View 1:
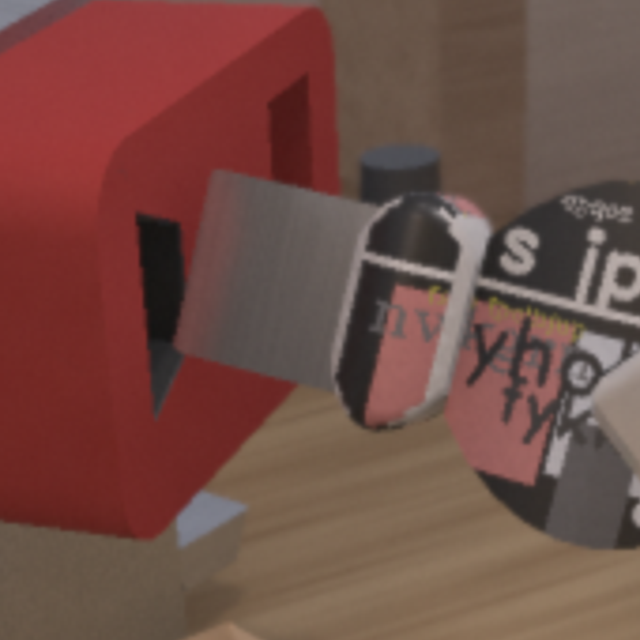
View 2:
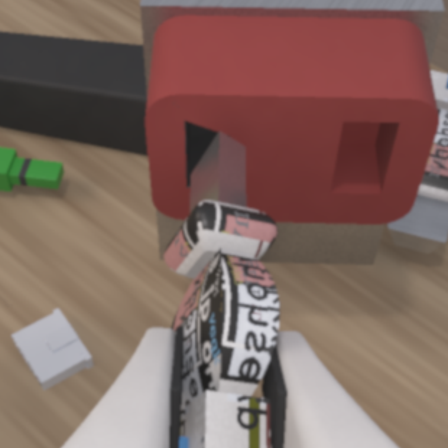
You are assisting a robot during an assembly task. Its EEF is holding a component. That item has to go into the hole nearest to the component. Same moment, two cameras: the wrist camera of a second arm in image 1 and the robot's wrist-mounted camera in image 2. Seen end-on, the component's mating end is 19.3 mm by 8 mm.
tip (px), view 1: (204, 260)
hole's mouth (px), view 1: (165, 301)
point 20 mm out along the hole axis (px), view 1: (342, 317)
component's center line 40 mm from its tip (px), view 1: (567, 350)
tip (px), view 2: (220, 155)
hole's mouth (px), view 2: (207, 156)
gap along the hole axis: 3.4 mm
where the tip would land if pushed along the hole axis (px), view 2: (220, 145)
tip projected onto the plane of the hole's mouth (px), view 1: (175, 257)
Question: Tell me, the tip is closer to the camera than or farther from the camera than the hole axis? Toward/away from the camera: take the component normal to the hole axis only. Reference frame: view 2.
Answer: closer
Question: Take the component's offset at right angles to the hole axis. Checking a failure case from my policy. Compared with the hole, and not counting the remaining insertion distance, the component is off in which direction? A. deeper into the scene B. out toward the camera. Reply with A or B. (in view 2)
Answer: B
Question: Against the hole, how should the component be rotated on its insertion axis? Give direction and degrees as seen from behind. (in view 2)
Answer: Anticlockwise 21°
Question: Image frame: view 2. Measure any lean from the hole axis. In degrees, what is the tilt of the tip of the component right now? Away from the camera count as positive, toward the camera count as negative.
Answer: -10°
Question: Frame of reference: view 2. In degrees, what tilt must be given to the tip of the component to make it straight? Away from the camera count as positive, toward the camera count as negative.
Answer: +10°
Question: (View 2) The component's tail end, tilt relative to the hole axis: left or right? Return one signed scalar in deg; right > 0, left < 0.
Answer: +1
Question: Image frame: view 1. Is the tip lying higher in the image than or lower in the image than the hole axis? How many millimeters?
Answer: higher, 4.7 mm
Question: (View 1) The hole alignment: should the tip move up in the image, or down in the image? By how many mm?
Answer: down, 4.7 mm
